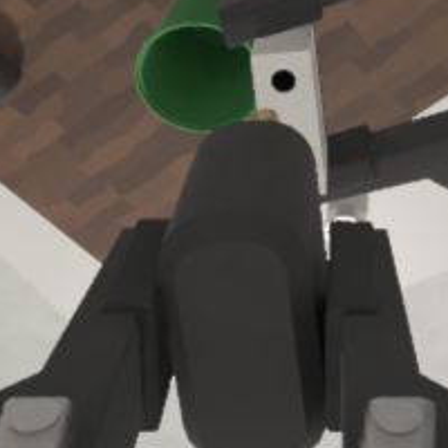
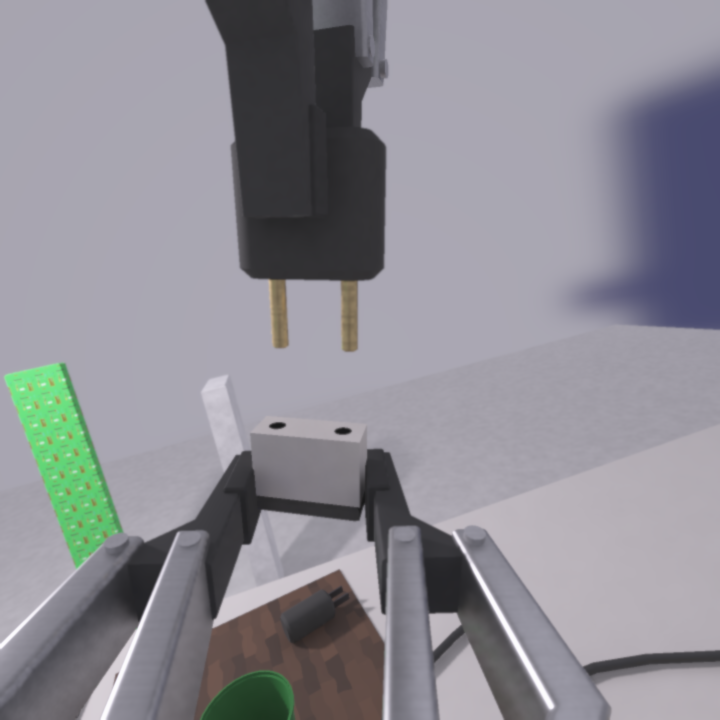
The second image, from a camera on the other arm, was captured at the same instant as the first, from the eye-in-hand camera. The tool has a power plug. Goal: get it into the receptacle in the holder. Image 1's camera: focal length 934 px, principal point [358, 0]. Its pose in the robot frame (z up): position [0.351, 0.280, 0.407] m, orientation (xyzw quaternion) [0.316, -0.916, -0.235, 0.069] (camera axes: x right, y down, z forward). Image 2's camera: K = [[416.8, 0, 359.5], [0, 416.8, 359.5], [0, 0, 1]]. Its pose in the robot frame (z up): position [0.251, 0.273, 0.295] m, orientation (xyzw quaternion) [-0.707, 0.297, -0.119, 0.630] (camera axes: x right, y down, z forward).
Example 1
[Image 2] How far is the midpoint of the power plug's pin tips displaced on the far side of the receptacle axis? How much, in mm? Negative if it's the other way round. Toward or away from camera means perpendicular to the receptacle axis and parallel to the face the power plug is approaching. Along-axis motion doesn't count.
0.6
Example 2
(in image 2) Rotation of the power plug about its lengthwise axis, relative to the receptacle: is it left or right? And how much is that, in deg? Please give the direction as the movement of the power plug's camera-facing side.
0°
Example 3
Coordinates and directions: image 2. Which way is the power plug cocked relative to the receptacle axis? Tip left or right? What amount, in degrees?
0°
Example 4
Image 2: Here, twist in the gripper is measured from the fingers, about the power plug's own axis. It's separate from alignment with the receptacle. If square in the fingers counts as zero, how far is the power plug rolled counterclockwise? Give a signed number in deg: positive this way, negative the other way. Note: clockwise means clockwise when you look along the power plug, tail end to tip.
6
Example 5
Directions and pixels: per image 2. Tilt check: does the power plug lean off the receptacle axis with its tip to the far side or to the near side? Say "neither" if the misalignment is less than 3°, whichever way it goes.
neither
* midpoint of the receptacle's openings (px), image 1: [289, 126]
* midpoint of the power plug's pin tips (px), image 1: [273, 170]
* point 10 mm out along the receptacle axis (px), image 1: [286, 147]
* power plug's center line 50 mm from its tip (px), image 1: [242, 352]
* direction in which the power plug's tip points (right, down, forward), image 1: [-0.01, -0.26, 0.96]
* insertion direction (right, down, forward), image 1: [-0.02, -0.26, 0.96]
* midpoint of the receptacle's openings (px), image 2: [309, 428]
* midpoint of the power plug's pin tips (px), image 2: [314, 348]
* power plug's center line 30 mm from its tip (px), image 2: [311, 230]
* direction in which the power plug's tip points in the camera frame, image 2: [0.00, 0.96, 0.28]
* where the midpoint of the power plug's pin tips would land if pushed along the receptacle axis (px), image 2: [317, 426]
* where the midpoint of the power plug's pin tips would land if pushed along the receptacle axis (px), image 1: [281, 118]
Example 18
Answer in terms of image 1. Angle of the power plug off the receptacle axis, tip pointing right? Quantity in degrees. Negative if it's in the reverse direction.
0
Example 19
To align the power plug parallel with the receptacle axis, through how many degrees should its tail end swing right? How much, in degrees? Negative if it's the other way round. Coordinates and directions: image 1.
0
